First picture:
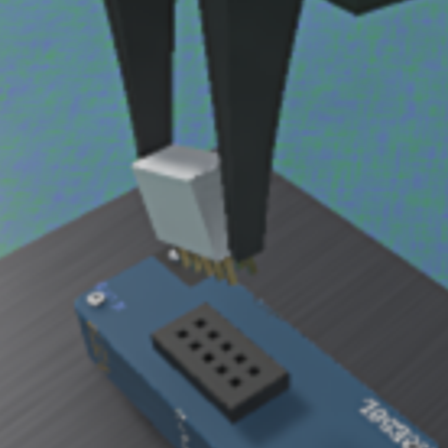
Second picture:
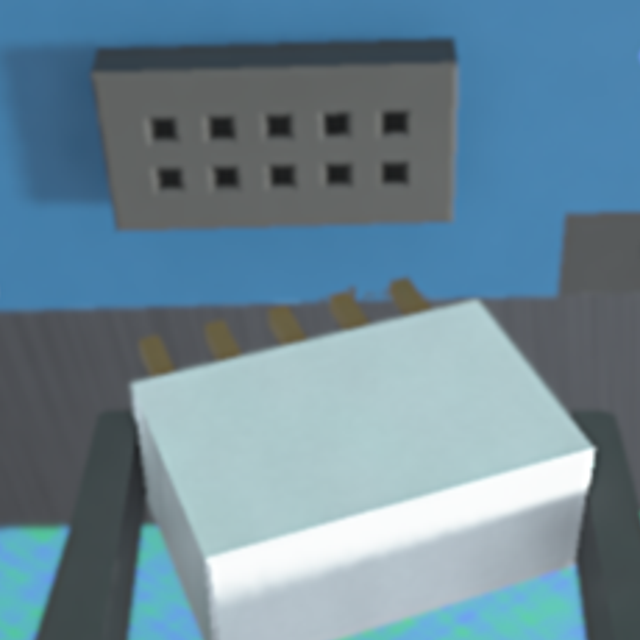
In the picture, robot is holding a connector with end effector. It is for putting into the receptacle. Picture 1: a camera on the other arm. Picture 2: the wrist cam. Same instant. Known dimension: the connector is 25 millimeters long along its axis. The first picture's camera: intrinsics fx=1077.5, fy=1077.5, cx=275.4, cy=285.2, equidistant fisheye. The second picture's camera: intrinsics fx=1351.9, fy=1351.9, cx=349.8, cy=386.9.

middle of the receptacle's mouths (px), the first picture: (217,351)
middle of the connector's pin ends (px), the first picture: (219,269)
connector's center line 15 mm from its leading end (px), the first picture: (196,205)
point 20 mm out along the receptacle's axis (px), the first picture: (206,285)
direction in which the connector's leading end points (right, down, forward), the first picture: [0.29, 0.87, 0.40]
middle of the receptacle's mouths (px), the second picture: (279,153)
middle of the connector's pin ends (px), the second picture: (278,340)
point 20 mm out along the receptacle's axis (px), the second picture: (272,286)
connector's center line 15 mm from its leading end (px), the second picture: (349,463)
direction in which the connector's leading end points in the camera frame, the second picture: [-0.37, -0.60, 0.71]
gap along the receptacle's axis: 22 mm
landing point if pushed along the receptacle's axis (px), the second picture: (285,188)
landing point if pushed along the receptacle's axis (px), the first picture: (229,343)
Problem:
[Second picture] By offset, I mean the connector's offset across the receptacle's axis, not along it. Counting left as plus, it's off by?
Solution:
-1 mm
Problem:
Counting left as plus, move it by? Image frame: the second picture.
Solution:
1 mm
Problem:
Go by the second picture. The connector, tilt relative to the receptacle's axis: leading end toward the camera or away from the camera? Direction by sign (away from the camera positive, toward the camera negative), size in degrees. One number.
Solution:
2
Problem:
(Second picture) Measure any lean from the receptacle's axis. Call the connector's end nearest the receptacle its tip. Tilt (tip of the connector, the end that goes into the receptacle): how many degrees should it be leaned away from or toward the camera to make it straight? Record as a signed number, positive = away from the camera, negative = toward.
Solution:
-2°
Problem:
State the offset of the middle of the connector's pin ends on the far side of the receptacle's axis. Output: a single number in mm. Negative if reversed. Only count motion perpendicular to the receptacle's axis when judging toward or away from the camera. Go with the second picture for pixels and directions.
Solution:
4
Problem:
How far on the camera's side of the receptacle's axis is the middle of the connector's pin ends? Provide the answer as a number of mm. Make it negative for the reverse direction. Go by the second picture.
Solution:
-4
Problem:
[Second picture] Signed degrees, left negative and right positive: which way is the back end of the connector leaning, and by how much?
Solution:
+21°
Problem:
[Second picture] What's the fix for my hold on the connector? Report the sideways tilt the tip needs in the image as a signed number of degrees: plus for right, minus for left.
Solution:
21°
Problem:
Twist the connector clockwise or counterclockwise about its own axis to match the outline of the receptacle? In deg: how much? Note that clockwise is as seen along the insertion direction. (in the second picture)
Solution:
counterclockwise, 1°
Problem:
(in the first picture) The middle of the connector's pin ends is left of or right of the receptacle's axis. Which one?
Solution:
right
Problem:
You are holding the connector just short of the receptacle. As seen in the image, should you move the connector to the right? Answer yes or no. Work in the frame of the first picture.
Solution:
No
